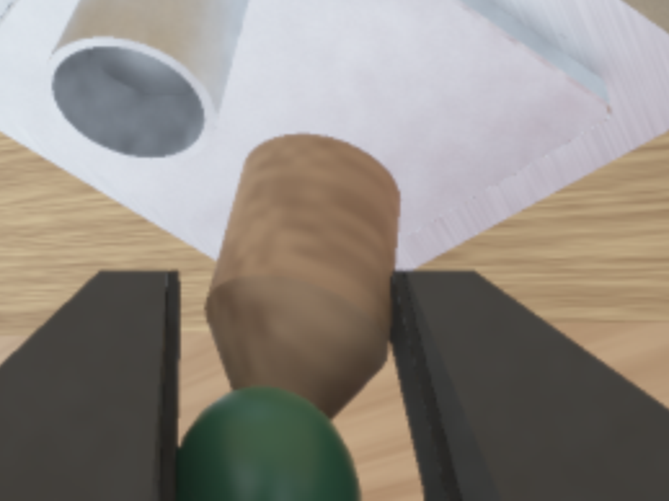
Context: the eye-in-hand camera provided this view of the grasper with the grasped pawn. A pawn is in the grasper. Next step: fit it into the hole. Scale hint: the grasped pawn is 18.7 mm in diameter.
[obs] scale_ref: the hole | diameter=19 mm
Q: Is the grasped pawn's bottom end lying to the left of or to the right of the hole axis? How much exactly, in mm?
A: Right, 24.4 mm
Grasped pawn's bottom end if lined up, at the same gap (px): [126, 107]
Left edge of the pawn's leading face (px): [248, 162]
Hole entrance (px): [127, 104]
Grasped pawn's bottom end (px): [320, 185]
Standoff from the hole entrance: 0.5 mm
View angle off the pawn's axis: 53°
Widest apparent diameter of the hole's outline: 159 px
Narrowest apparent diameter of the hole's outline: 102 px

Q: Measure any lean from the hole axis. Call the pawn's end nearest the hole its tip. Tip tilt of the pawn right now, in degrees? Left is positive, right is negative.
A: -2°

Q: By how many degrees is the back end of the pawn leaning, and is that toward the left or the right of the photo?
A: 2°, toward the left.

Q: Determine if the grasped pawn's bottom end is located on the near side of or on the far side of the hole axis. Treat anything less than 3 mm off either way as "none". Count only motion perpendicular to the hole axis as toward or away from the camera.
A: Far side

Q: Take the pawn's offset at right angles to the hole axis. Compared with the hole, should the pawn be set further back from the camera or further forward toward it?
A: Further forward
